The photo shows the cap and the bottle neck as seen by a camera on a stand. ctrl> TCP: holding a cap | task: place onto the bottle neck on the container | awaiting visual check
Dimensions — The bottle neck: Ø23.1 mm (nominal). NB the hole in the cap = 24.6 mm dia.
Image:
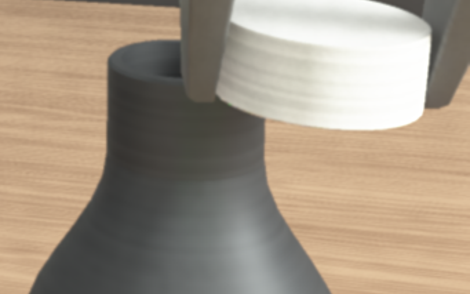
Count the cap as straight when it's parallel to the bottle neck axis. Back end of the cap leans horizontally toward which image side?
Right
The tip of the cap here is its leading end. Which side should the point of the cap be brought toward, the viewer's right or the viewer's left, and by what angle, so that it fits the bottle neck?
The viewer's right, 3°
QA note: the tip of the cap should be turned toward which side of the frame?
Right
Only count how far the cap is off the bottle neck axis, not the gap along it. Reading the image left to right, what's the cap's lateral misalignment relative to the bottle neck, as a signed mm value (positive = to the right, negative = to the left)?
+17.8 mm
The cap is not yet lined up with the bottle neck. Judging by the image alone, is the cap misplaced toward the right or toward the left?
Toward the right
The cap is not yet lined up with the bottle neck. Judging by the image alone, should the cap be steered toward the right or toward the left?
Toward the left
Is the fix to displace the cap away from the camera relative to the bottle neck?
Yes
